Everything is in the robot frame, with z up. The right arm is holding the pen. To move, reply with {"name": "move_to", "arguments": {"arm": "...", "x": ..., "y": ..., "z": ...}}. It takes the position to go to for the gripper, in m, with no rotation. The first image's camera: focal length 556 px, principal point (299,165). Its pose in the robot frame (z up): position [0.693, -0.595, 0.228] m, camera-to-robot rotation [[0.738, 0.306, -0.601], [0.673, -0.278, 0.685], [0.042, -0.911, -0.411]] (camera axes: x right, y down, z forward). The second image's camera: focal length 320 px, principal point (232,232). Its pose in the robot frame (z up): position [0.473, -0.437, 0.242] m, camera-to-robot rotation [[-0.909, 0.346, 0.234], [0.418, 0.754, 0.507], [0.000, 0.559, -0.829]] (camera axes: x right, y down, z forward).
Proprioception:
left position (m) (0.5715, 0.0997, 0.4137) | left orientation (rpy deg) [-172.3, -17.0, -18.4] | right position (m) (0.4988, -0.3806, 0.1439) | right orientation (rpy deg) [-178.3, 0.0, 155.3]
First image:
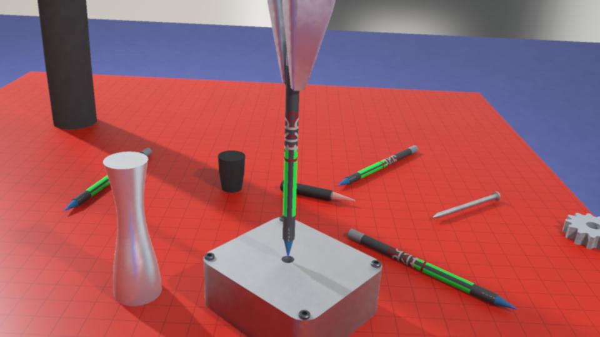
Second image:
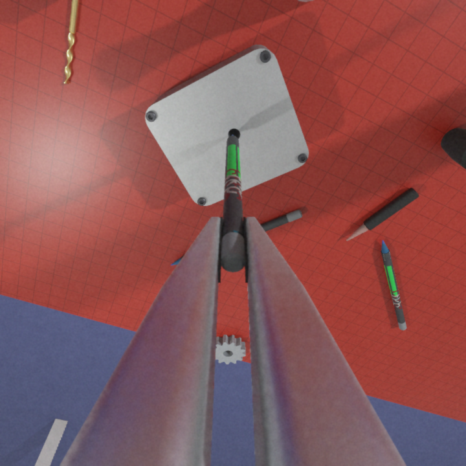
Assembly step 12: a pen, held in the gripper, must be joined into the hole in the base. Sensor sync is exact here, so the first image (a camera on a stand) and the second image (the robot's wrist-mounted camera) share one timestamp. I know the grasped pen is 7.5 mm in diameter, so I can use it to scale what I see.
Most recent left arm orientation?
[-172.3, -17.0, -18.4]
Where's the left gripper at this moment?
(0.5715, 0.0997, 0.4137)
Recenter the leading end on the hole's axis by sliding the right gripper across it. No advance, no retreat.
{"name": "move_to", "arguments": {"arm": "right", "x": 0.4981, "y": -0.3799, "z": 0.1439}}
